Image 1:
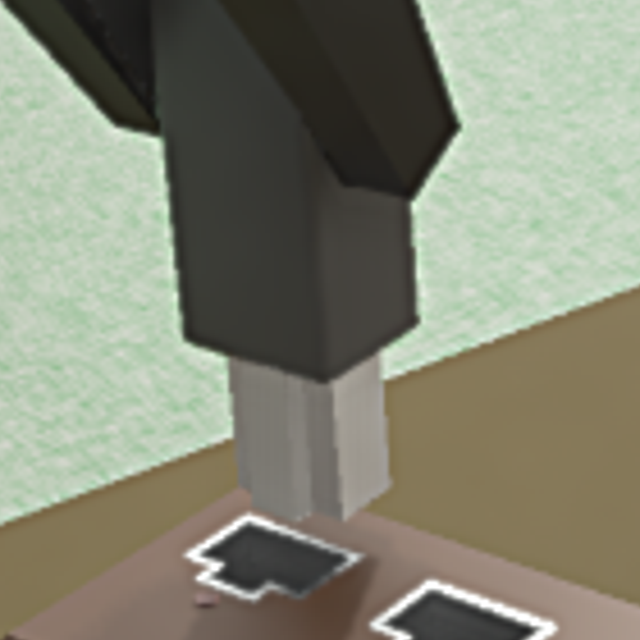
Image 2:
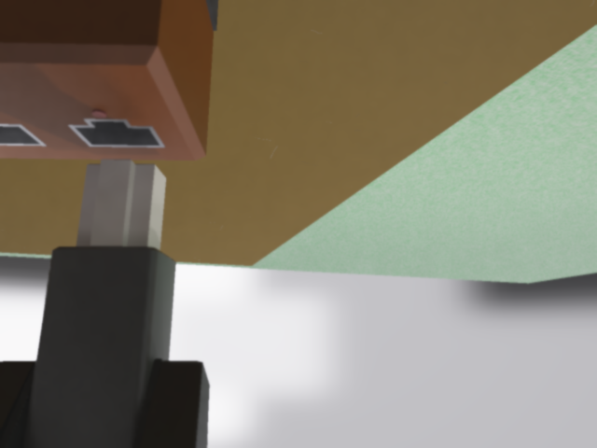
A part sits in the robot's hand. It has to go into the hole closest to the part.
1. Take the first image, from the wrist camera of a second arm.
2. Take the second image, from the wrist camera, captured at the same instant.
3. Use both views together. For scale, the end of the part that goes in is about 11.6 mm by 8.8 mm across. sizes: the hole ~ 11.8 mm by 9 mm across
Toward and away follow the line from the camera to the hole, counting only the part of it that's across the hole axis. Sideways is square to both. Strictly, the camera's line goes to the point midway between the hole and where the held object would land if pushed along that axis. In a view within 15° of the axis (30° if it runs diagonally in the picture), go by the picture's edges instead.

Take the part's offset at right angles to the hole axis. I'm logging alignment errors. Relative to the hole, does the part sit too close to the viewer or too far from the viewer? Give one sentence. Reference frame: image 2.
It sits too far from the viewer.

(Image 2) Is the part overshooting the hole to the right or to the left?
right

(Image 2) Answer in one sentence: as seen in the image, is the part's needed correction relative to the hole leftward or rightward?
Its needed correction is leftward.

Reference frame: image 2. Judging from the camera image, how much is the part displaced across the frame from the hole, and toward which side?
2 mm toward the right
